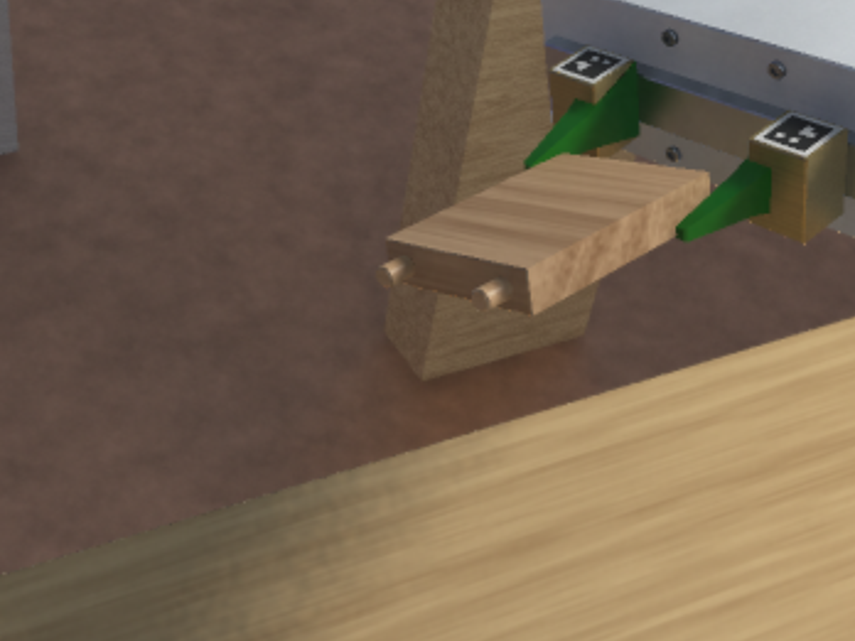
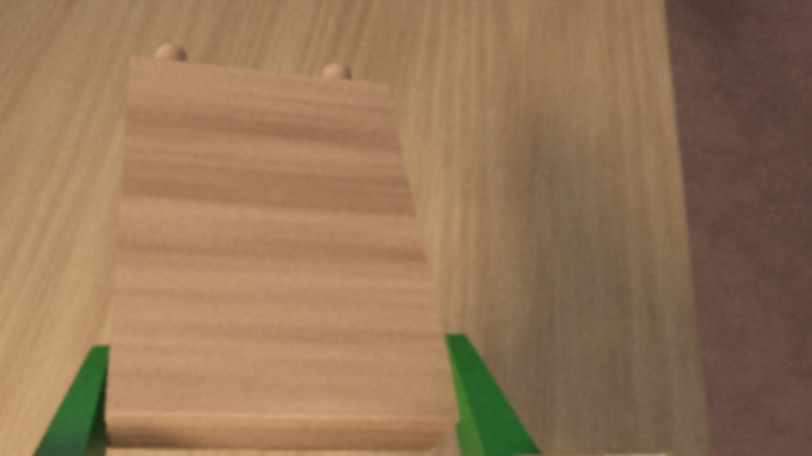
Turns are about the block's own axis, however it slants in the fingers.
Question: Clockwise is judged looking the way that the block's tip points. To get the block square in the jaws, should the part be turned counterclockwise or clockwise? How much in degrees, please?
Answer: counterclockwise, 12 degrees
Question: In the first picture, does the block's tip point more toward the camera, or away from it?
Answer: toward
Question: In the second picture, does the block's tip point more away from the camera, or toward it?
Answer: away
